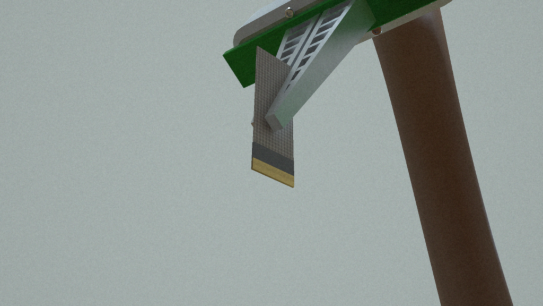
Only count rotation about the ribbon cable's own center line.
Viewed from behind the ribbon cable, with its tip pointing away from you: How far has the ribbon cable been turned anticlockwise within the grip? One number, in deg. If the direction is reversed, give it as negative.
-13
